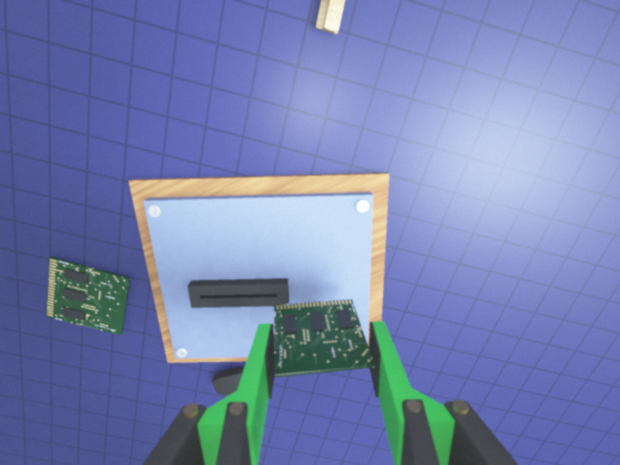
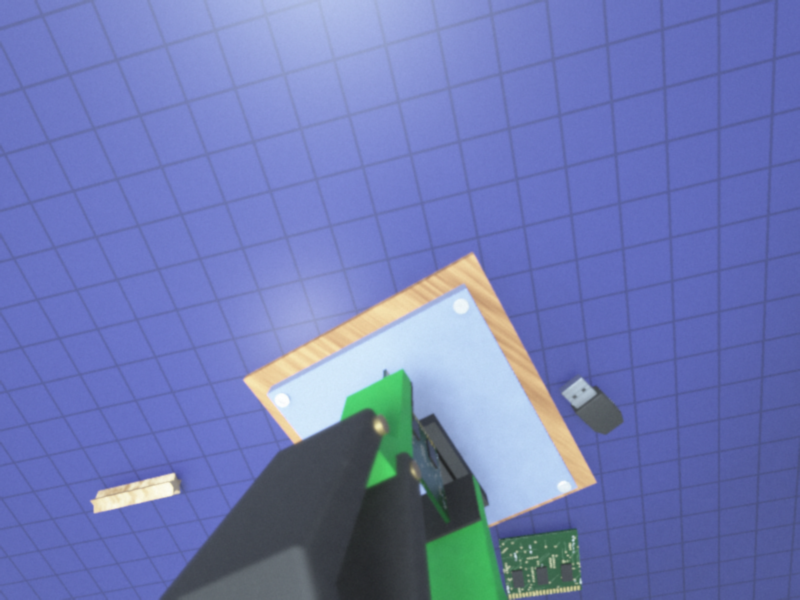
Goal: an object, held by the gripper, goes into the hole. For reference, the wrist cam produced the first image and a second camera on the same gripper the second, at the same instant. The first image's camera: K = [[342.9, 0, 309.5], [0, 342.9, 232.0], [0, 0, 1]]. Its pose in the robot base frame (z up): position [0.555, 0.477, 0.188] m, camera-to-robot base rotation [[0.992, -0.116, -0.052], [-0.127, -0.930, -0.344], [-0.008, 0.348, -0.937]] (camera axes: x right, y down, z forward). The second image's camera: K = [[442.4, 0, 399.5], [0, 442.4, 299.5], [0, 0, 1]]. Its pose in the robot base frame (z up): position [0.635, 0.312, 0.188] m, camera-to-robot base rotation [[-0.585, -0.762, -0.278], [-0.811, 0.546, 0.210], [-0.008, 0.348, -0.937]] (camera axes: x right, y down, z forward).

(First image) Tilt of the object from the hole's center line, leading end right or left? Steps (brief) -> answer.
Leading end at [313, 303]
30 mm back along its center line: [320, 342]
If it were straight, that would be at [313, 337]
The difference has a component of 8.1 px right
At about 2.1 px/mm, that's 8.1 / 2.1 = 3.9 mm
Its back end leans asin(3.9 / 30) = 7° that way, so its leading end points left
Answer: Left
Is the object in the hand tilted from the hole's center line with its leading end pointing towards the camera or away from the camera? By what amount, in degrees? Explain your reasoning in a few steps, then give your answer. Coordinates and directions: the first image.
Leading end at [313, 303]
30 mm back along its center line: [320, 342]
If it were straight, that would be at [313, 337]
The difference has a component of 4.0 px away from the camera
At about 1.77 px/mm, that's 4.0 / 1.77 = 2.3 mm
Its back end leans asin(2.3 / 30) = 4° that way, so its leading end points towards the camera
Answer: 4° towards
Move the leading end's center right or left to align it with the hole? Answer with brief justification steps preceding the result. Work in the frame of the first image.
Leading end at [313, 303], hole at [238, 296]
Gap along the axis ≈ 5.0 mm
Pushed straight in, it lands at [313, 298]
Its miss has a component of 73.9 px right
Scale that way ≈ 1.77 px/mm
Offset = 73.9 / 1.77 = 41.8 mm
Answer: Left
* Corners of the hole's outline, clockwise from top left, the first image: [199, 295], [276, 293], [277, 297], [200, 298]
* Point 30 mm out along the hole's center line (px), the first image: [225, 328]
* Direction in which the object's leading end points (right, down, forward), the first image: [-0.10, -0.44, 0.89]
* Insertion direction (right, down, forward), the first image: [0.01, -0.35, 0.94]
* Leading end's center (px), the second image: [409, 409]
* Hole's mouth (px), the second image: [449, 471]
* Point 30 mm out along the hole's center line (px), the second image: [456, 523]
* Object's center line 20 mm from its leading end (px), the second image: [412, 432]
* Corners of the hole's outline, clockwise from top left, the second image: [425, 439], [429, 437], [472, 501], [468, 503]
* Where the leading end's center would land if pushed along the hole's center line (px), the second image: [409, 403]
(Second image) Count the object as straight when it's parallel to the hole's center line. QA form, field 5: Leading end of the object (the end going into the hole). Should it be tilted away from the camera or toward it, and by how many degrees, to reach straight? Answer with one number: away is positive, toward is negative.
-8°
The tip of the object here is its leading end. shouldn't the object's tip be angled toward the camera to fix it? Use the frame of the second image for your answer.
yes
